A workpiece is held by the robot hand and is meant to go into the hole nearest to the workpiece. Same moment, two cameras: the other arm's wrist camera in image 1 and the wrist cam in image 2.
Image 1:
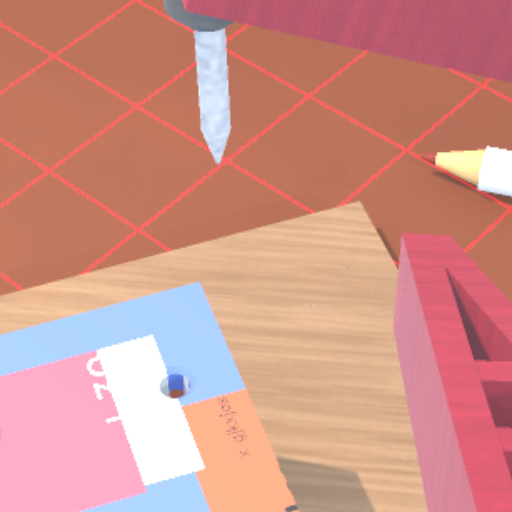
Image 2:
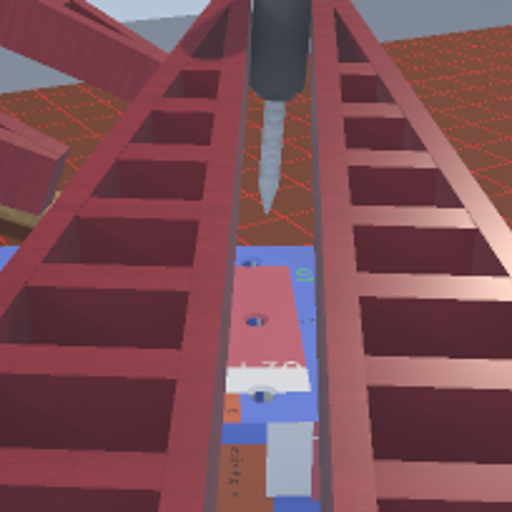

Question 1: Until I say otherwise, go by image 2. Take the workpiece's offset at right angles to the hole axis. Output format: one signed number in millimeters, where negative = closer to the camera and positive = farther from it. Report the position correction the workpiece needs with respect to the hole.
8
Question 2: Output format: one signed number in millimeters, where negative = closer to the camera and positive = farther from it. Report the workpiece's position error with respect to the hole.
-8
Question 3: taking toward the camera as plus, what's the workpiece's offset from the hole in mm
+8 mm
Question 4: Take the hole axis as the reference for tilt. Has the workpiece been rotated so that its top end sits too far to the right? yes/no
yes
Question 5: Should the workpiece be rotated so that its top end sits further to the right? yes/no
no
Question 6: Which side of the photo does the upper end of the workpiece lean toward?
The right.
